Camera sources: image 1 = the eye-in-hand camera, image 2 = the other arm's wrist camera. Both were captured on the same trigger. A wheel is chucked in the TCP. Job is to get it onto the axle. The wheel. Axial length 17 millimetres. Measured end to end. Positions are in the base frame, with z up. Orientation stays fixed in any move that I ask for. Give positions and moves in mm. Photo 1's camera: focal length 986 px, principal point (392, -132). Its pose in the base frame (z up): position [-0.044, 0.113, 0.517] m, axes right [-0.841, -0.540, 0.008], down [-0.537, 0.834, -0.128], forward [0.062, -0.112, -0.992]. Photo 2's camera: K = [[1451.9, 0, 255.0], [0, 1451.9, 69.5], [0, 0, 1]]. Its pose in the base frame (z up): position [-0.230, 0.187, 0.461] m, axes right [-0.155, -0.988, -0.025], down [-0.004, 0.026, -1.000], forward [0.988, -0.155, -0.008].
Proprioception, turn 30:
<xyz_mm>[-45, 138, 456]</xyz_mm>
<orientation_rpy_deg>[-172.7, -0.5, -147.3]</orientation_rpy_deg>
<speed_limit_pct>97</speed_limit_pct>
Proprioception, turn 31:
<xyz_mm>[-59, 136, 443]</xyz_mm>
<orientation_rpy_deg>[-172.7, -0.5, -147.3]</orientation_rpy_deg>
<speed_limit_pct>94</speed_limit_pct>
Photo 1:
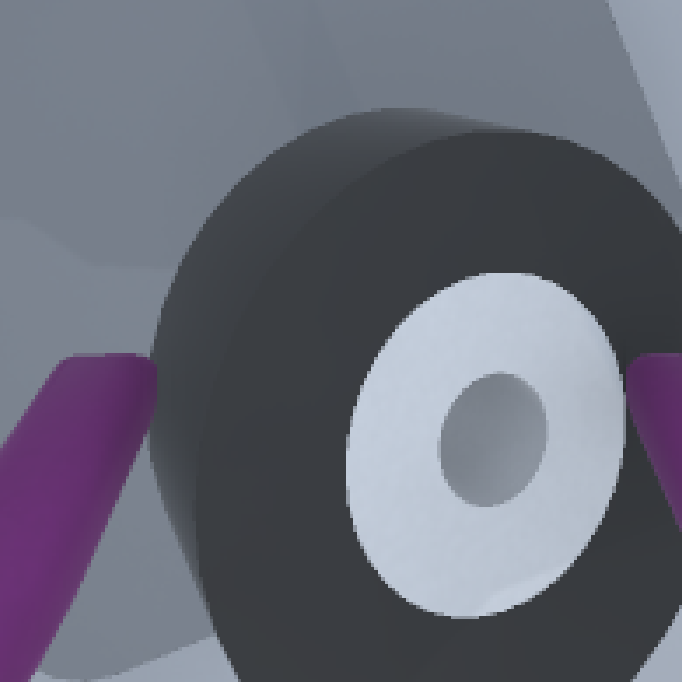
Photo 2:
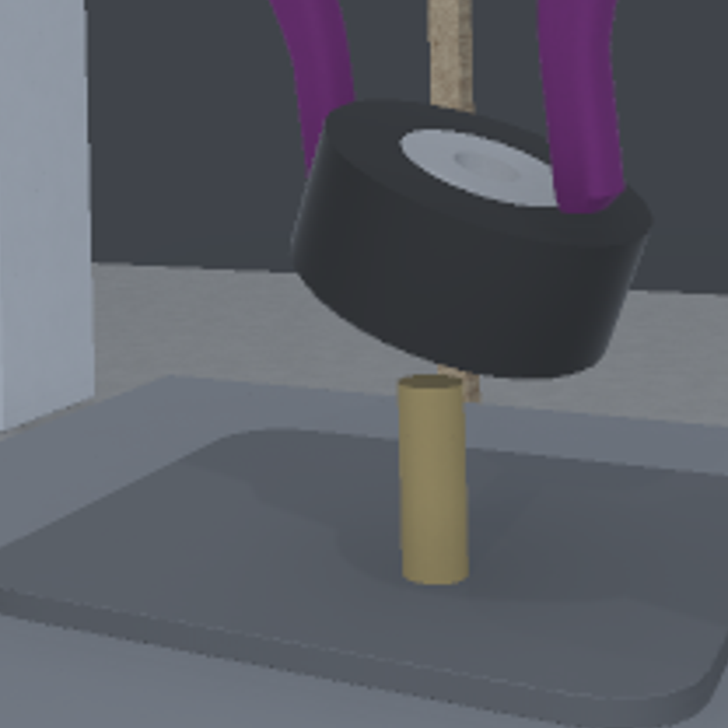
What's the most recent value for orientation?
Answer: [-172.7, -0.5, -147.3]

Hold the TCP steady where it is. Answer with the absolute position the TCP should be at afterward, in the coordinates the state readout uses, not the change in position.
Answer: [-59, 136, 443]
